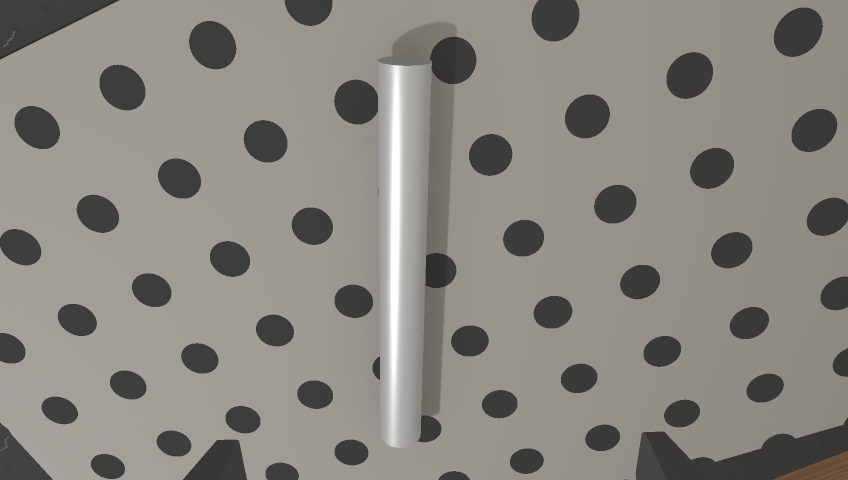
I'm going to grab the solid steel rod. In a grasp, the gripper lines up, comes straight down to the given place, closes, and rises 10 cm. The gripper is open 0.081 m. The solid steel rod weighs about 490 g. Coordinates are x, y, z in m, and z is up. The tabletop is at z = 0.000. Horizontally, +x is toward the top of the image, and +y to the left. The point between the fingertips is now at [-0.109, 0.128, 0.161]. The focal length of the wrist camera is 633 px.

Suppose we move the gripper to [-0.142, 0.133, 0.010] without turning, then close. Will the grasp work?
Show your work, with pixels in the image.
Open fingertips: [331, 262] and [513, 257]
Their height above the table: 0.010 m
Way in: clear.
The fingers overlap it by 0.011 m from their tips.
Width at the pads: 0.020 m
Once gripped, the pads press on it head-on.
Weight: about 490 g
Center of mass: [402, 273], 0.007 m horizontally from the middle of where it's gripped
The pads can hold that.
Answer: Yes.
